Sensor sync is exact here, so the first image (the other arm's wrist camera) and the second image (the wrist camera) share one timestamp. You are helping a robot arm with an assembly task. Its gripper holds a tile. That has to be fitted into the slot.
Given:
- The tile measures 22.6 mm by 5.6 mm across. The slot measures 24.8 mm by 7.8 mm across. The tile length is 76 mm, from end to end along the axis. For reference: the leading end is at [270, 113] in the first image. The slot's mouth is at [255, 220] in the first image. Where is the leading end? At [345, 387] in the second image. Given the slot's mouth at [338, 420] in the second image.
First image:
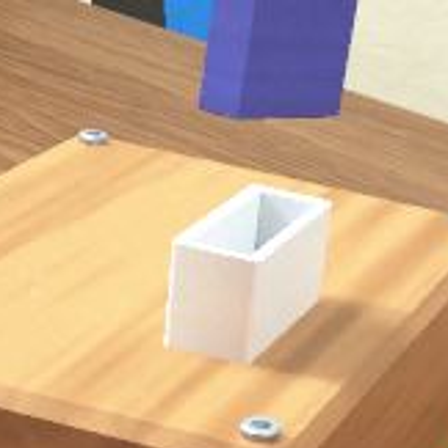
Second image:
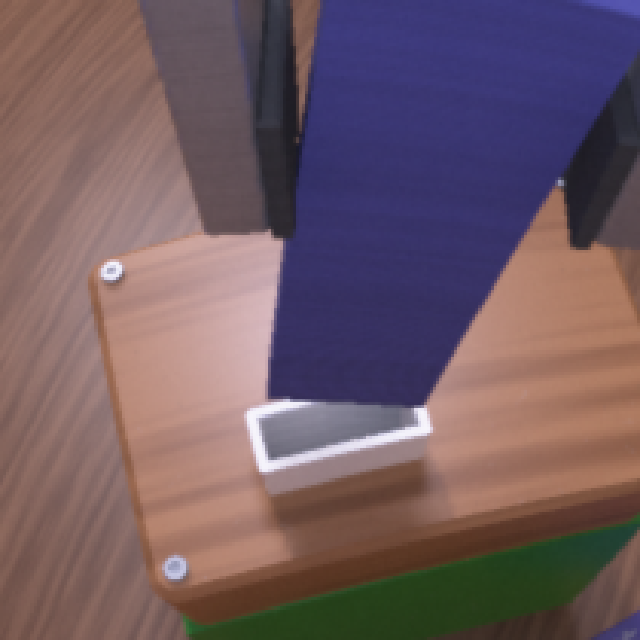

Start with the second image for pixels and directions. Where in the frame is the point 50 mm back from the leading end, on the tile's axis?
[419, 174]
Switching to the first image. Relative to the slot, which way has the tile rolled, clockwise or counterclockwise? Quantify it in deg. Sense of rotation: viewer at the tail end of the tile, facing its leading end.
clockwise, 14.6°
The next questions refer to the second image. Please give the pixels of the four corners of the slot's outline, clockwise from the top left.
[256, 418], [406, 382], [419, 425], [268, 461]
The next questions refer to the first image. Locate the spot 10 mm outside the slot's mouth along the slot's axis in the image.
[264, 141]
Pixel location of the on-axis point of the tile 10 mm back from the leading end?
[283, 28]
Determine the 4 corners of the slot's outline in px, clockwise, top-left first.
[188, 240], [260, 189], [317, 202], [250, 255]
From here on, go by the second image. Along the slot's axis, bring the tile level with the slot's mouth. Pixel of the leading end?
[345, 418]
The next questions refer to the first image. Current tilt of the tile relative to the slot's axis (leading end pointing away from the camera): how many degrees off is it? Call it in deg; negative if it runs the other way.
-7.8
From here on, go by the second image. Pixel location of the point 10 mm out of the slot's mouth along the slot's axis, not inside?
[337, 397]
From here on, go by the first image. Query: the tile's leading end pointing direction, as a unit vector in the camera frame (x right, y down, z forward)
[-0.17, 0.91, 0.39]
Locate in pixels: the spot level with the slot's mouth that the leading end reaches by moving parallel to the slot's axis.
[259, 218]
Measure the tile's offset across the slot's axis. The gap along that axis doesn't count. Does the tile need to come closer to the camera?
Yes.
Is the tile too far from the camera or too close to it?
Too far from the camera, by 1 mm.
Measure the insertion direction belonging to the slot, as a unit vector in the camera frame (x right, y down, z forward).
[-0.13, 0.85, 0.51]
